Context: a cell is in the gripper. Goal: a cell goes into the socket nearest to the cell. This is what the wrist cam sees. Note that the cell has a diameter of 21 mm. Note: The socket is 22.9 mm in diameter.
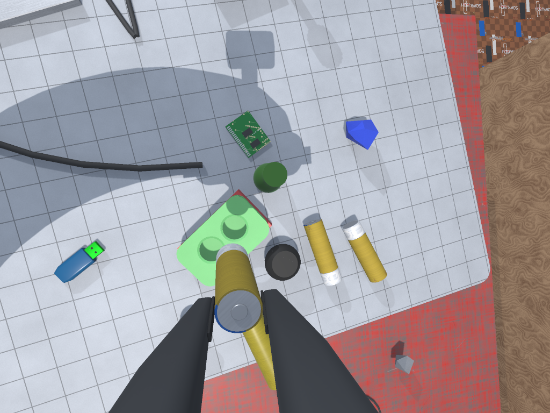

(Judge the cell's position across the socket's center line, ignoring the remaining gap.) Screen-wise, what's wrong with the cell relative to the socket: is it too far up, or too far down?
It's too far down on the screen.

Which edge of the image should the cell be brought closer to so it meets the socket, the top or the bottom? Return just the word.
top

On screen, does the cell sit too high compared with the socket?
No

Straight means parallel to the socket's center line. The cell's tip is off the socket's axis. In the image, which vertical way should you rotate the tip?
Down

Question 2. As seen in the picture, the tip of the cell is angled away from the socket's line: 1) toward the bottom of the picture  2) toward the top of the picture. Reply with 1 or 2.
2

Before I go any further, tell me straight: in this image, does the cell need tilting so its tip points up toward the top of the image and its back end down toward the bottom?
No

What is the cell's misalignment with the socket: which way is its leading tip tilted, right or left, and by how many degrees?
Left, 4.8 degrees

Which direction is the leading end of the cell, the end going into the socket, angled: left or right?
left
